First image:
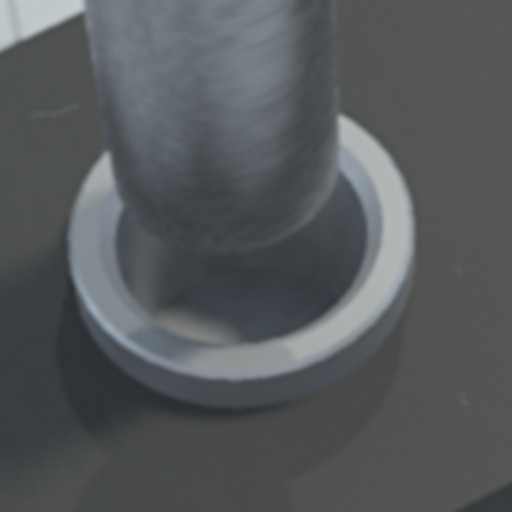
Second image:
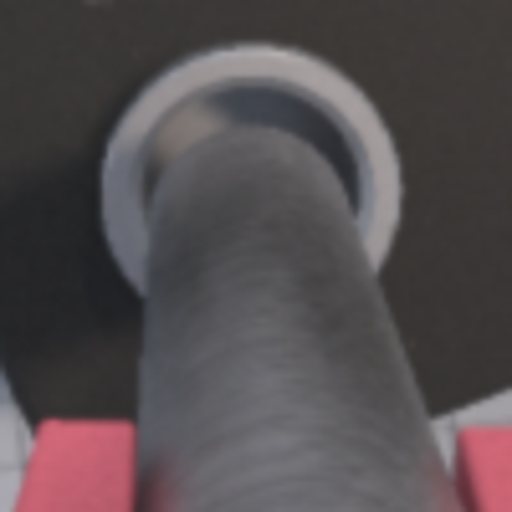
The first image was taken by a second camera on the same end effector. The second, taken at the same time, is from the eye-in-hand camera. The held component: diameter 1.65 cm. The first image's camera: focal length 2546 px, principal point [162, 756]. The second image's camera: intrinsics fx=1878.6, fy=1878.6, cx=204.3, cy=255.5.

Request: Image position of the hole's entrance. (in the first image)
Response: [240, 228]
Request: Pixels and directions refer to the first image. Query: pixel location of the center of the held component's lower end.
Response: [225, 158]
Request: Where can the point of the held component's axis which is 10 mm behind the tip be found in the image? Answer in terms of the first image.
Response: [216, 68]
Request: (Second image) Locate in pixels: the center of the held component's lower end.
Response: [249, 224]
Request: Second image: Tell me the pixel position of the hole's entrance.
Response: [251, 198]
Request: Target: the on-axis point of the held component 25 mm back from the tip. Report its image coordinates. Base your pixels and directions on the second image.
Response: [263, 315]
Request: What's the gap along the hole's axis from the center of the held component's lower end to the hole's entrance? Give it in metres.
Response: 0.009 m
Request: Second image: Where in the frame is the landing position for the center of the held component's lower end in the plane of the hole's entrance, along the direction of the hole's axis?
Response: [244, 199]
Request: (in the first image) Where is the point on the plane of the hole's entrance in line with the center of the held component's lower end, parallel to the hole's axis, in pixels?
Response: [232, 229]
